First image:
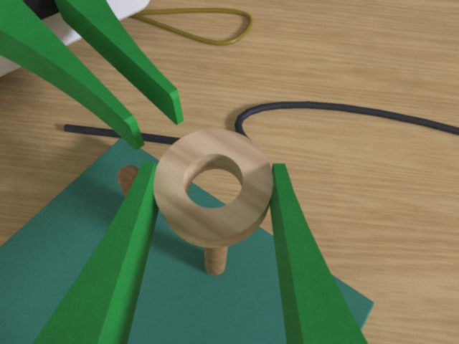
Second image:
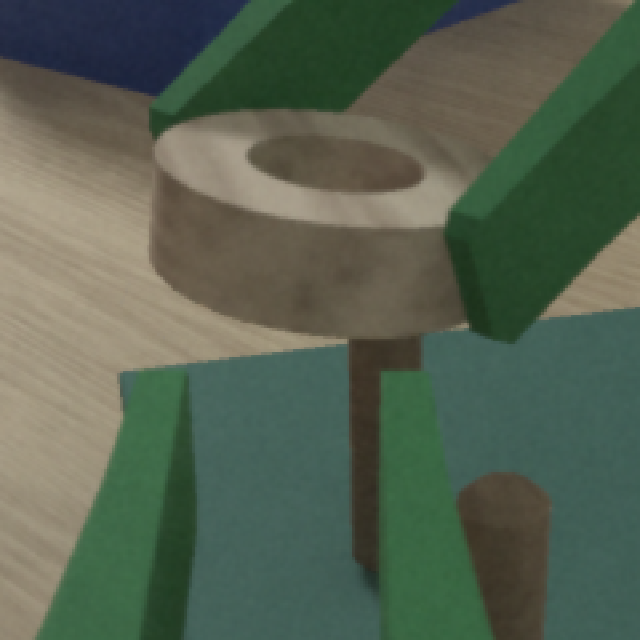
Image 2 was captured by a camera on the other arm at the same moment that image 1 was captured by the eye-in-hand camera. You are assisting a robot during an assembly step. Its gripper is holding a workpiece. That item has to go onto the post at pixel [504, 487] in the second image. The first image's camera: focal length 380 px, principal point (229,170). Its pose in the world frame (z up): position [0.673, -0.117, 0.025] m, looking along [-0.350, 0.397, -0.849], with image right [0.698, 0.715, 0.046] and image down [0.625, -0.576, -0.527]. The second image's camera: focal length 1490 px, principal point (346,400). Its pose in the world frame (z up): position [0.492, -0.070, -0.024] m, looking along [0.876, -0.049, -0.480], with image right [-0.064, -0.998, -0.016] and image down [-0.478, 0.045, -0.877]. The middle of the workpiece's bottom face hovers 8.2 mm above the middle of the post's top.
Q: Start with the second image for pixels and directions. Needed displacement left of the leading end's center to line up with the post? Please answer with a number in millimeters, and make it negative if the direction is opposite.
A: -17
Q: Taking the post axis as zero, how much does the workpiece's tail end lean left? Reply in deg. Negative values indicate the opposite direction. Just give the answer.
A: -7.0
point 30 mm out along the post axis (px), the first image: (109,118)
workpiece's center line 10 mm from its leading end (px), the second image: (335,172)
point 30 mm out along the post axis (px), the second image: (518,157)
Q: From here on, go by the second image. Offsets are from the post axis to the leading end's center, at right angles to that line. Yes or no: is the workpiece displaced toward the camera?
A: No
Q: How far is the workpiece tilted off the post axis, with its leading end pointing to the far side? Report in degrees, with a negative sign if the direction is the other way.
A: -2.4
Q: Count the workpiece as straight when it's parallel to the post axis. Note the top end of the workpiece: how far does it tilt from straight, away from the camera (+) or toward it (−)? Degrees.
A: 2.4°
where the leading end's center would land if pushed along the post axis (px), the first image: (214,205)
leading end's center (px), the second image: (325,266)
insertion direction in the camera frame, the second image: [0.02, 0.88, 0.48]
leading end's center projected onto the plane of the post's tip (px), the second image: (326,338)
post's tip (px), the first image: (127,172)
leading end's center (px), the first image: (215,193)
